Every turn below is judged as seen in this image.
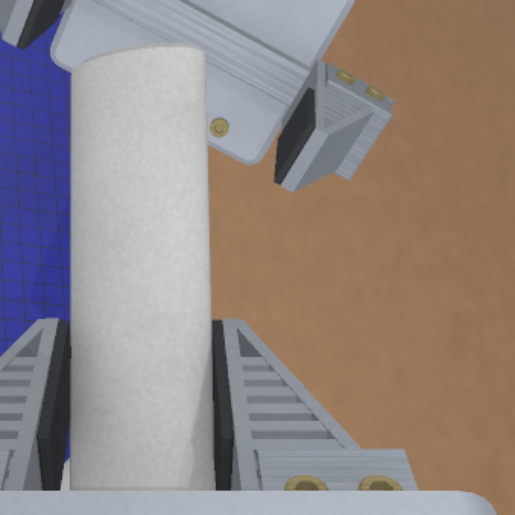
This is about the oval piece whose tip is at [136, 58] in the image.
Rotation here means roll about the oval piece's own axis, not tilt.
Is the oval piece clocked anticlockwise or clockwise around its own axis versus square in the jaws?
anticlockwise
